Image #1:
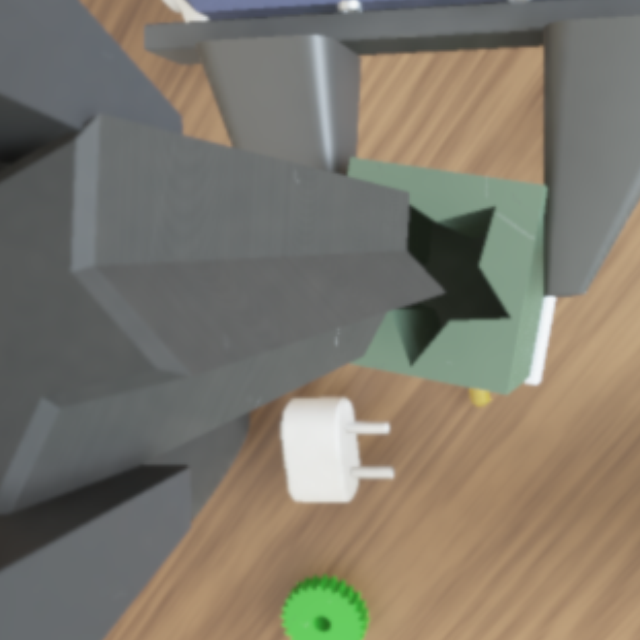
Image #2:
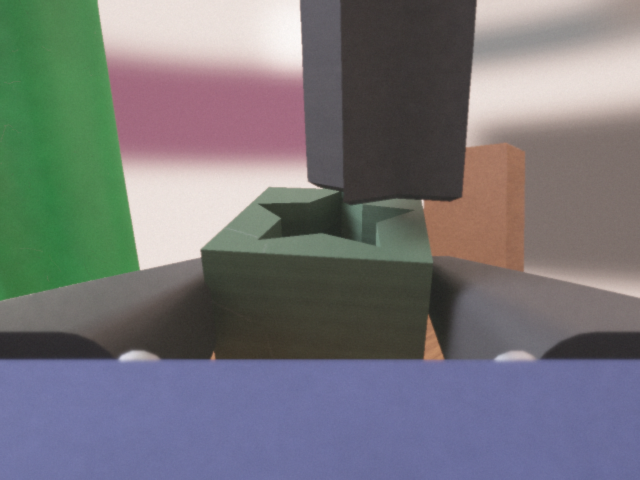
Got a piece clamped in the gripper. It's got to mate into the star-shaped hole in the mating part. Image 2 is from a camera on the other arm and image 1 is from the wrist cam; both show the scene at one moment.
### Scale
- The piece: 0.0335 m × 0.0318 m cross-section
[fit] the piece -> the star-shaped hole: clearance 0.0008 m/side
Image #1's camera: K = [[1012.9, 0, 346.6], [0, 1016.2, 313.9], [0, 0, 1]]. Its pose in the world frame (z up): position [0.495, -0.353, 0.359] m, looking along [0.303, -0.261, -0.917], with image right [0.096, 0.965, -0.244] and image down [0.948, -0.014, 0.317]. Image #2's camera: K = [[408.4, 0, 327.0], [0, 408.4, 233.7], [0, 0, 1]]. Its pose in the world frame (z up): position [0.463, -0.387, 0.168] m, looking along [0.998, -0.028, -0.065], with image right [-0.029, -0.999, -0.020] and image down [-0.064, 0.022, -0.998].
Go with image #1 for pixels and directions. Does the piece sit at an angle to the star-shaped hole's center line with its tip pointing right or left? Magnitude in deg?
left, 1°
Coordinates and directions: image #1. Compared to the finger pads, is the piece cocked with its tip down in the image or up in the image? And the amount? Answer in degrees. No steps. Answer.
up, 4°
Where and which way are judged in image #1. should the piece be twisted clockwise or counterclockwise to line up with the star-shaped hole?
clockwise
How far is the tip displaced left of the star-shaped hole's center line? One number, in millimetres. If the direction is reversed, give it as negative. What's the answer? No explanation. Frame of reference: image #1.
+12.0
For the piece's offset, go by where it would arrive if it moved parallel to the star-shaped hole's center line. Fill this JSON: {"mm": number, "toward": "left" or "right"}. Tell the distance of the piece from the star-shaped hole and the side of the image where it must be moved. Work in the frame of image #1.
{"mm": 12.0, "toward": "right"}
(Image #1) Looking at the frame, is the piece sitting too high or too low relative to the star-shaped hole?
Too high
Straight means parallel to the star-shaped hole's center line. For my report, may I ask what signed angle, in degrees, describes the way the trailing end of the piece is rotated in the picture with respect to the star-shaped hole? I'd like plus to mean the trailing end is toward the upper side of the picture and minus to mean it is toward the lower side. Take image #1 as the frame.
-4°
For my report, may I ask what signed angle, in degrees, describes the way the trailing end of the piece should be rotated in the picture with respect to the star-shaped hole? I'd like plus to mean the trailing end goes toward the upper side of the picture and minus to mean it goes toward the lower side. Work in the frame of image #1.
+4°
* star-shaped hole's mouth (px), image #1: (427, 273)
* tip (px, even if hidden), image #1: (362, 267)
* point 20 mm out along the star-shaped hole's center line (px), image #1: (407, 269)
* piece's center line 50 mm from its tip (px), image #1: (286, 275)
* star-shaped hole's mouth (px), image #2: (330, 215)
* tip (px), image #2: (388, 189)
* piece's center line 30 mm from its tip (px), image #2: (391, 29)
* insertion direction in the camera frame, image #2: [0.01, 0.93, 0.37]
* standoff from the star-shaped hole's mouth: 5.9 mm
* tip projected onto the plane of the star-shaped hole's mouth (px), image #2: (386, 216)
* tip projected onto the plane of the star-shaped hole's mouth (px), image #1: (369, 268)
